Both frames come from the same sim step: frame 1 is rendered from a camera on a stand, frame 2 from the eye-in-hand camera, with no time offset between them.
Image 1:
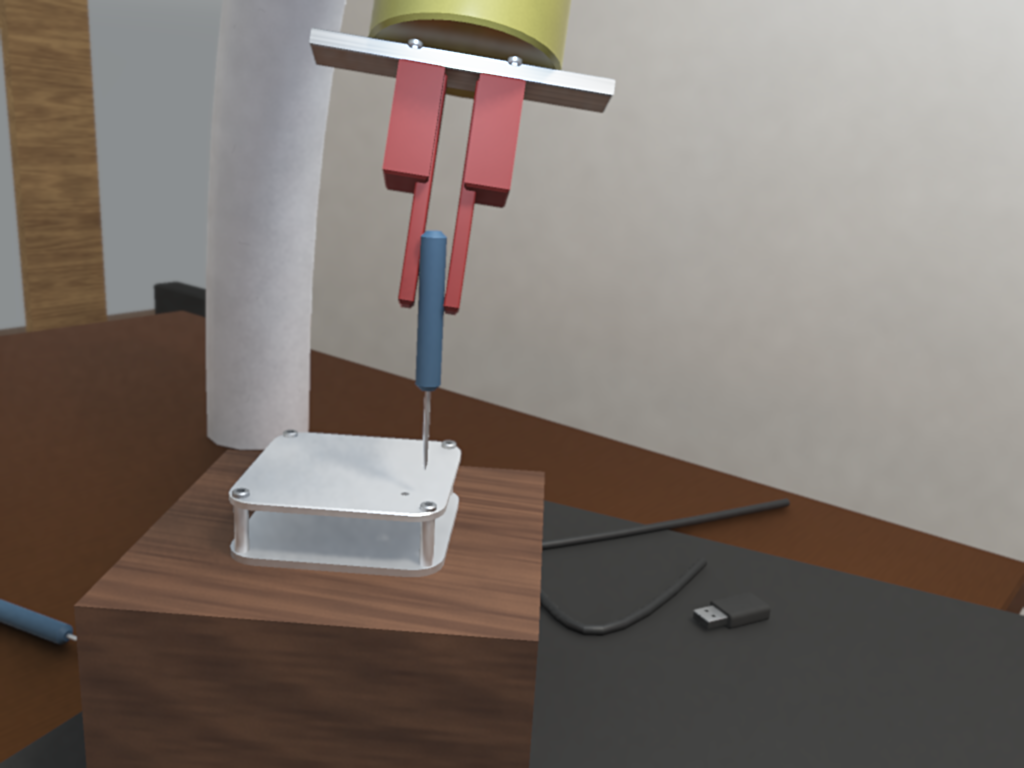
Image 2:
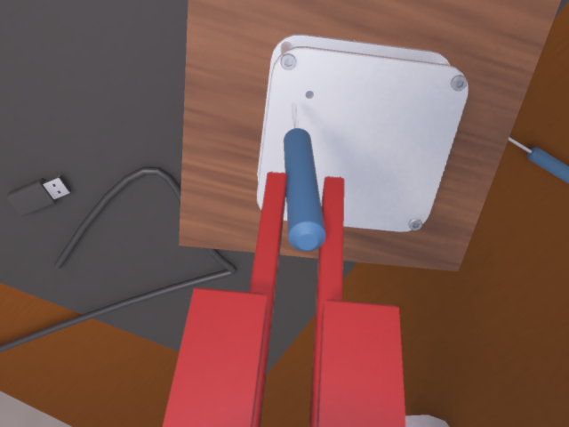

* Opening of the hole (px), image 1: [405, 493]
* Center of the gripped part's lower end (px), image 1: [424, 471]
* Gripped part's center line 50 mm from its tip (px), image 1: [430, 332]
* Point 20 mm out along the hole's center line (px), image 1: [406, 441]
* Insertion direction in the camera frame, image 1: [-0.06, 0.96, 0.28]
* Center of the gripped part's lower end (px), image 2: [293, 101]
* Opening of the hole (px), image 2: [309, 94]
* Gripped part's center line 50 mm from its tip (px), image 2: [300, 169]
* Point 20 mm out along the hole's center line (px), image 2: [313, 112]
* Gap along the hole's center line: 8.8 mm
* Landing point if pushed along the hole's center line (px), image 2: [292, 94]
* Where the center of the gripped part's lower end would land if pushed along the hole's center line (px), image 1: [423, 494]
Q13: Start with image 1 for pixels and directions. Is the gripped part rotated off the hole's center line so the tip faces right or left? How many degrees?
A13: 0 degrees
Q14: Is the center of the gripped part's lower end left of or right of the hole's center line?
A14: Right
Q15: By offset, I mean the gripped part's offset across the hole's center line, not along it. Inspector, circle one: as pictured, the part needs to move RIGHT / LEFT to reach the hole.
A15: Left
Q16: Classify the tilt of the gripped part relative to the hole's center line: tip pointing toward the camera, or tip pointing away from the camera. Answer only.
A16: Toward
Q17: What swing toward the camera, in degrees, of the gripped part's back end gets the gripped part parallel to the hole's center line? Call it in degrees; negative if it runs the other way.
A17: +4
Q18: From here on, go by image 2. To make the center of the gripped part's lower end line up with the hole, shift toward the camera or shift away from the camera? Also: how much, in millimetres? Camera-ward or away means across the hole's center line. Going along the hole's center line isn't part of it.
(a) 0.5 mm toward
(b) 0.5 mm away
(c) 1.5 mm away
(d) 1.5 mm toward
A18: c
